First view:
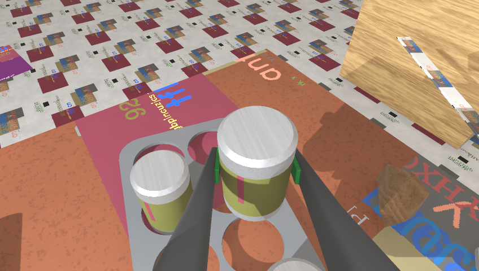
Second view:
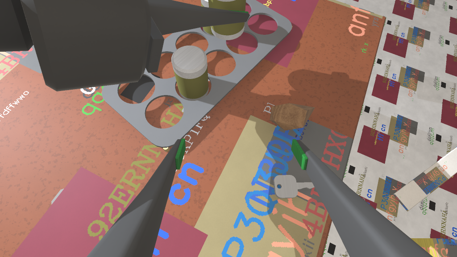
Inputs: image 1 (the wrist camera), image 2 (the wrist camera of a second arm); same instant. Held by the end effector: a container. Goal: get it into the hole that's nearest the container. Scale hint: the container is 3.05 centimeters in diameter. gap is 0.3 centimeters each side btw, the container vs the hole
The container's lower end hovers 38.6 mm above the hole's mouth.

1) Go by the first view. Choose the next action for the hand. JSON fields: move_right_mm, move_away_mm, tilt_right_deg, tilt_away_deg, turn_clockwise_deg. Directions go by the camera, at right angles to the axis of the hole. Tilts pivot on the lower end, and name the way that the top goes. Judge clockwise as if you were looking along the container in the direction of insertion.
{"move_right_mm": 2.8, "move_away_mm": -9.1, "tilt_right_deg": 1, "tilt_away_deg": 3, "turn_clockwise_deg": 0}
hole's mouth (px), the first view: (253, 243)
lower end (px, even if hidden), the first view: (253, 194)
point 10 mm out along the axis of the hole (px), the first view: (254, 236)
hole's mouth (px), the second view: (219, 62)
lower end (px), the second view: (227, 29)
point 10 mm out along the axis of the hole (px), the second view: (219, 55)
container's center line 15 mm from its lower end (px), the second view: (227, 15)
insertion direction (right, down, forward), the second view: [-0.04, 0.42, 0.91]
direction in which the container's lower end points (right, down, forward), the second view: [0.02, 0.42, 0.91]
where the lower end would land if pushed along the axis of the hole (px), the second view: (226, 58)
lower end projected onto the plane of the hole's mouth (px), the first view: (250, 227)
